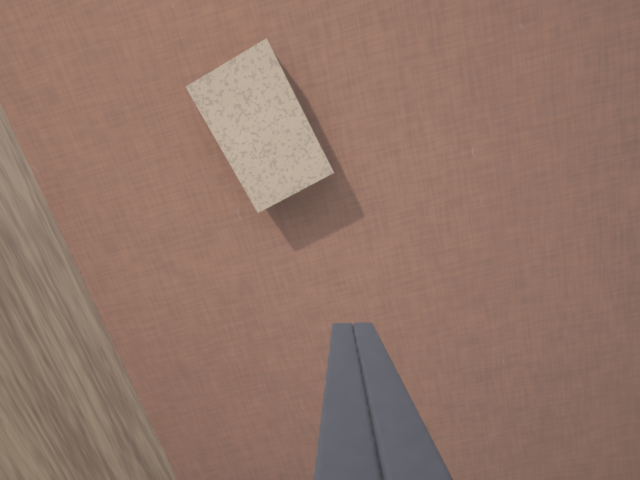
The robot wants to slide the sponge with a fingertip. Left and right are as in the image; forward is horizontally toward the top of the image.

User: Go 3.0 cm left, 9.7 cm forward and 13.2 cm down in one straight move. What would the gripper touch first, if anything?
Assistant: Nothing
